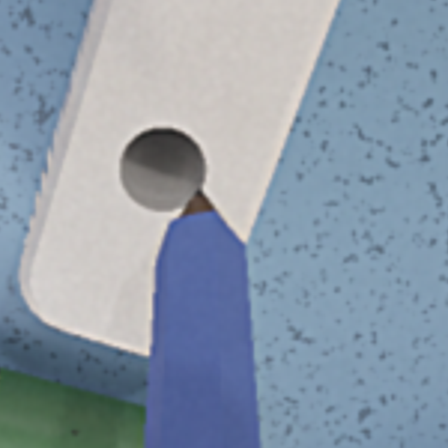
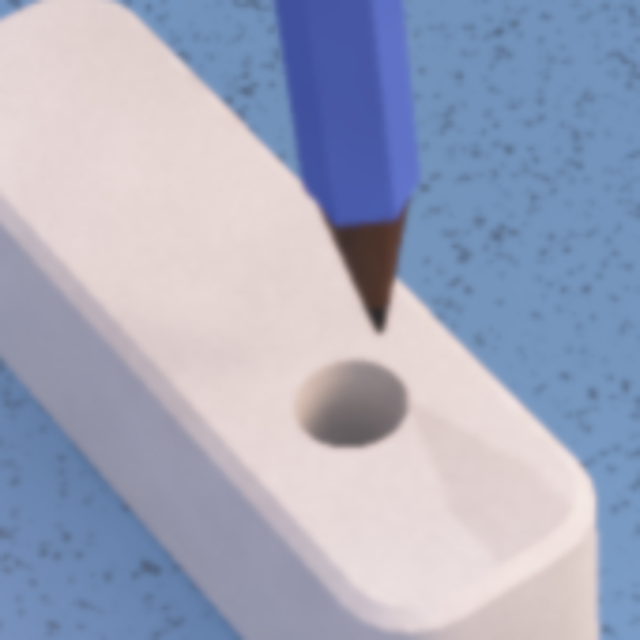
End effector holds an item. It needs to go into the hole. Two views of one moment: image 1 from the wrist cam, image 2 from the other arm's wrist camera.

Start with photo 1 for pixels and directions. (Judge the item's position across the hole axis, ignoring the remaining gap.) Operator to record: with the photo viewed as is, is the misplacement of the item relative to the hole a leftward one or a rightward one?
Rightward

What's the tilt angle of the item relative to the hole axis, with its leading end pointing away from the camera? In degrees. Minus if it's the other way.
0

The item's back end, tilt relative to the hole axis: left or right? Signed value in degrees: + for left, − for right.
0

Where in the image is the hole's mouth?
(162, 170)

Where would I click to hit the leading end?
(199, 193)

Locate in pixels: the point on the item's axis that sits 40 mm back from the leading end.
(201, 365)

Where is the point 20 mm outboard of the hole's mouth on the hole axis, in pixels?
(159, 241)

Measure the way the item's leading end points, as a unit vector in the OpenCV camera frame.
[0.02, -0.55, 0.84]

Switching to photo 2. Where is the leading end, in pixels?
(379, 330)

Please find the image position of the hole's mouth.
(351, 403)

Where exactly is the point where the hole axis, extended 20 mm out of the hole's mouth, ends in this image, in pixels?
(325, 228)

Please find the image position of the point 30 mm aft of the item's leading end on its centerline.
(343, 38)

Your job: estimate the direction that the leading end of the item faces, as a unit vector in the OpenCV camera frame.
[0.01, 0.51, 0.86]

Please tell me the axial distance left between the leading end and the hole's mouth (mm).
5.5 mm

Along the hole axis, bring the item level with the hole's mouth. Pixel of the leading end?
(385, 375)

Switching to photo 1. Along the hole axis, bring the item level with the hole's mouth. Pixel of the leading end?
(199, 175)
